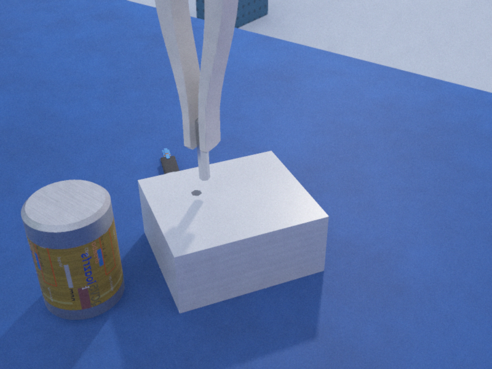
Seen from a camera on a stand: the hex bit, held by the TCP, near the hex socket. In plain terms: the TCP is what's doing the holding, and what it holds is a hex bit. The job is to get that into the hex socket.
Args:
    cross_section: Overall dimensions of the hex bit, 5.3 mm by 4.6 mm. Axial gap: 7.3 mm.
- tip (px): (204, 178)
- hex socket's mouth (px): (196, 192)
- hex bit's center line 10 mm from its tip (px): (203, 161)
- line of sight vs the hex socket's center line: 55 degrees
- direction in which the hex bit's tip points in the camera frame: [0.02, 0.80, 0.59]
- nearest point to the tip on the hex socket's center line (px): (195, 180)
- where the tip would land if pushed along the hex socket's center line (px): (205, 190)
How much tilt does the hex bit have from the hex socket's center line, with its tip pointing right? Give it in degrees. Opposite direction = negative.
+1
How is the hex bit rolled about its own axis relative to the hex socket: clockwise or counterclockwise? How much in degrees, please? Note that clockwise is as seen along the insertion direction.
Can't tell exactly from this view: somewhere between 7 degrees counterclockwise and 45 degrees counterclockwise. A closer look or another angle would help.
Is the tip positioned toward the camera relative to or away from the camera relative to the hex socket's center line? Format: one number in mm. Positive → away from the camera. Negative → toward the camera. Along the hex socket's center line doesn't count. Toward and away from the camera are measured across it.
+1.2
